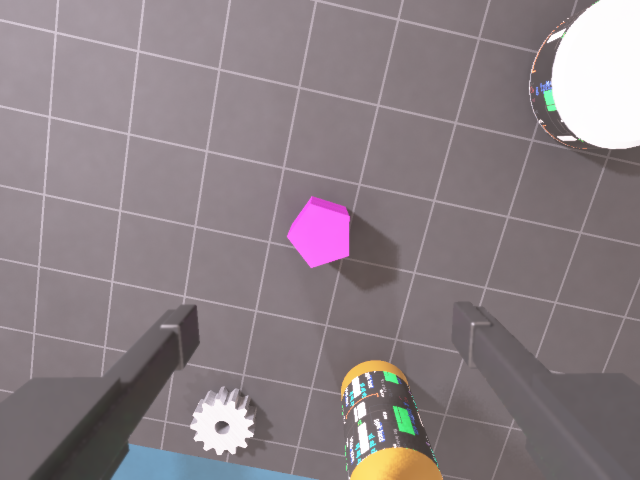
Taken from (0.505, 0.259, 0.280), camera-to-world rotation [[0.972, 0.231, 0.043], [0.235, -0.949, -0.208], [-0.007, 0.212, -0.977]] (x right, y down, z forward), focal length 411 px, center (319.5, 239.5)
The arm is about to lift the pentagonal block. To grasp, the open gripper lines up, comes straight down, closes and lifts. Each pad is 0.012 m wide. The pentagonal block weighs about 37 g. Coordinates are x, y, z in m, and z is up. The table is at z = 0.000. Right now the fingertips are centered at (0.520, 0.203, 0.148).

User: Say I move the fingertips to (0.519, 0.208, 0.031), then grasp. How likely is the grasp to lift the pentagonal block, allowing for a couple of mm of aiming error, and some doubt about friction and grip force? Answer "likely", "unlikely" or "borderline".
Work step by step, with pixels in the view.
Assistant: Open fingertips: (254, 239) and (395, 237)
Their height above the table: 0.031 m
Way in: clear.
The fingers overlap it by 0.011 m from their tips.
Width at the pads: 0.036 m
Once gripped, the pads press on it head-on.
Weight: about 37 g
Center of mass: (321, 229), 0.004 m horizontally from the middle of where it's gripped
The pads can hold that.
Answer: likely
